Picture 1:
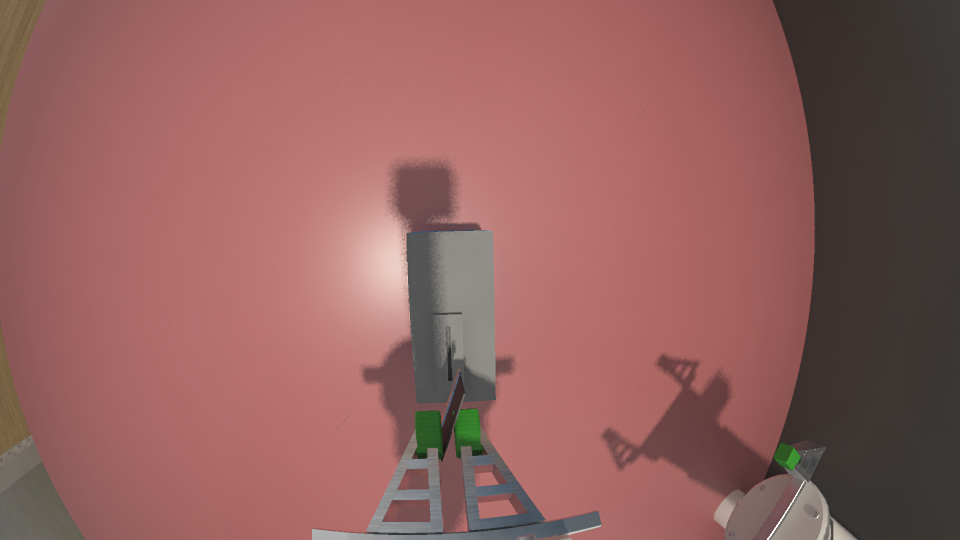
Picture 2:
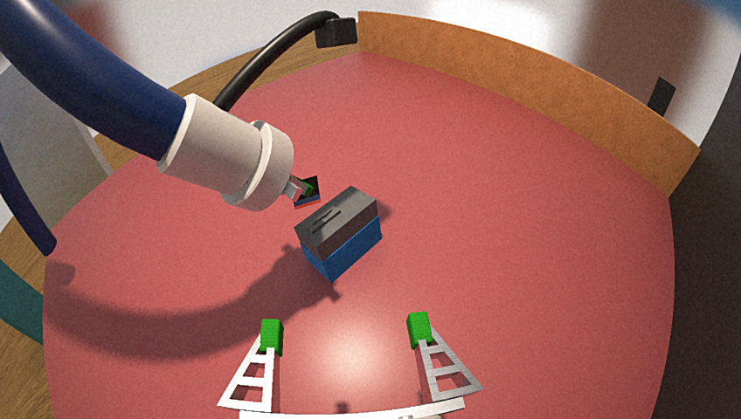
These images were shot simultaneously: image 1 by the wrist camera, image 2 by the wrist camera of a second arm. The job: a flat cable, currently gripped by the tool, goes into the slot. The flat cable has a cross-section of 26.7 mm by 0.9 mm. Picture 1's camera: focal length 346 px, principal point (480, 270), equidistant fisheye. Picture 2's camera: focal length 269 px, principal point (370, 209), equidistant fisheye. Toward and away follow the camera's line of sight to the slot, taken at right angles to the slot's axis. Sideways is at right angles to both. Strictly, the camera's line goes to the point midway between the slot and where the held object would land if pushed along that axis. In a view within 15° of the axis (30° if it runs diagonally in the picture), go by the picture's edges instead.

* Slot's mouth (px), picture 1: (449, 354)
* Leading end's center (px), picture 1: (449, 397)
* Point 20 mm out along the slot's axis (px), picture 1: (449, 370)
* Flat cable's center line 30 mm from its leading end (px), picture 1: (452, 427)
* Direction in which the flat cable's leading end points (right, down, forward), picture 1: [-0.12, 0.02, 0.99]
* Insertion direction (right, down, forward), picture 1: [-0.09, -0.09, 0.99]
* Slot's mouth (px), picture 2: (322, 217)
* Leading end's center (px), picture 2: (308, 205)
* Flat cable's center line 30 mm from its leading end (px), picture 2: (303, 180)
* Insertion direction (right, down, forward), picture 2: [0.10, 0.71, 0.70]
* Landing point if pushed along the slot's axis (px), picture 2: (314, 223)
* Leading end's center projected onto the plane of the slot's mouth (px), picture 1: (449, 374)

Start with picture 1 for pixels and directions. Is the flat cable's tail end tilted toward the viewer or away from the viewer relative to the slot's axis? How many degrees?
Toward, 6.7°

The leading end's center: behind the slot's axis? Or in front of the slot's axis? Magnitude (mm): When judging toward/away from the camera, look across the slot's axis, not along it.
Behind, 10.5 mm

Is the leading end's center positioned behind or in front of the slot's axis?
Behind

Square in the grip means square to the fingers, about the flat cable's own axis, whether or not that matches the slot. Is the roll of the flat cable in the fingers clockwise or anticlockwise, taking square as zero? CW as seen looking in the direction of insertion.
Clockwise

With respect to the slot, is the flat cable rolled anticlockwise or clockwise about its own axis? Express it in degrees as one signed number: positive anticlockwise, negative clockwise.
-19.8

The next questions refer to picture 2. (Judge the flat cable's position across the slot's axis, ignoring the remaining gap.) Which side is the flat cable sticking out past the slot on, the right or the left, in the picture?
left

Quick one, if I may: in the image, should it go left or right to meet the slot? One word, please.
right
